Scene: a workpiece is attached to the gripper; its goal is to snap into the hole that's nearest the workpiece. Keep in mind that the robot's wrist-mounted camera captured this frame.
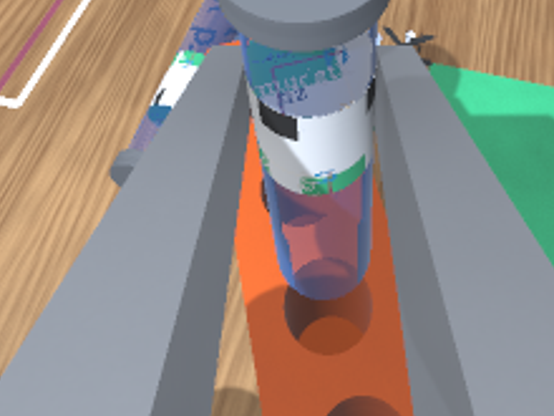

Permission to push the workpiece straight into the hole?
Yes. It's lined up and straight, so guide it straight in.
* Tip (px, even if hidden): [323, 250]
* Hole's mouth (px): [328, 304]
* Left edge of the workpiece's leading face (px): [281, 254]
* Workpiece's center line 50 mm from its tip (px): [315, 137]
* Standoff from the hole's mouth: 34.8 mm
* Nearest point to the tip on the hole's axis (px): [323, 247]
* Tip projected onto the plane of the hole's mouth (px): [328, 306]
